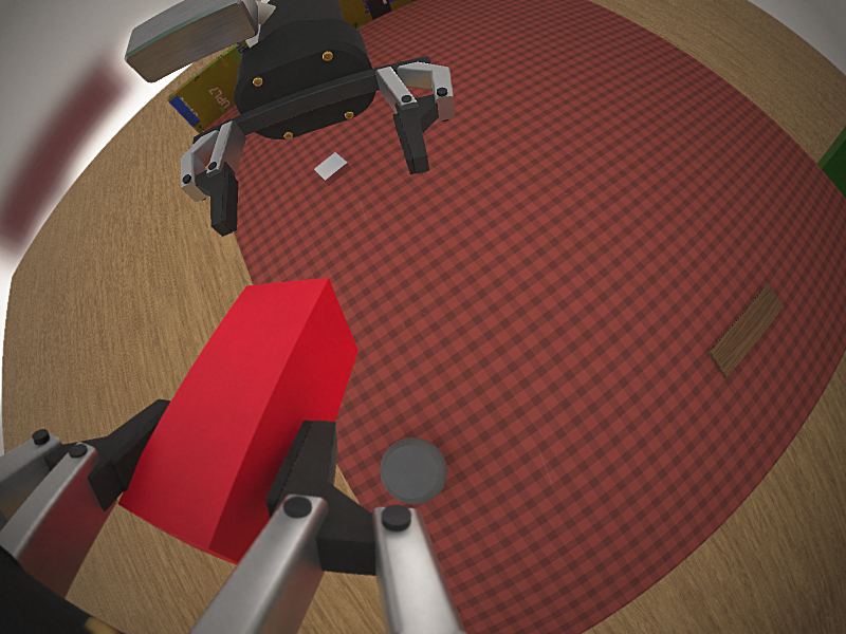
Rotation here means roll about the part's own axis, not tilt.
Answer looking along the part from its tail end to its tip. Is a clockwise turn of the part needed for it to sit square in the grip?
Yes
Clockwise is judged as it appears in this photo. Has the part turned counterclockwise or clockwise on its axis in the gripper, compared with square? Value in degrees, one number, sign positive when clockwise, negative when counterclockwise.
-13
